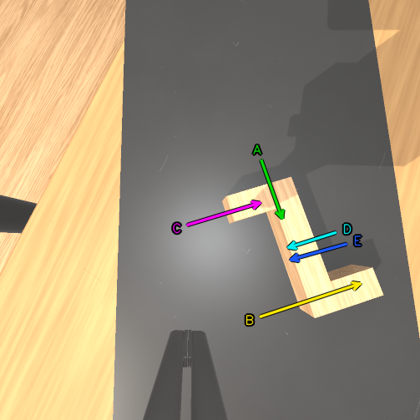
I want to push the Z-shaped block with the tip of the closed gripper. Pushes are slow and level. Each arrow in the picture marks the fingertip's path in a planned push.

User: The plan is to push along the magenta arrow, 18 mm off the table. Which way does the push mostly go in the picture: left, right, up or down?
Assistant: right

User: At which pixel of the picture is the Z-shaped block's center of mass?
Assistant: (295, 244)

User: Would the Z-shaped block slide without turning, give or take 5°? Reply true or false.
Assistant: false
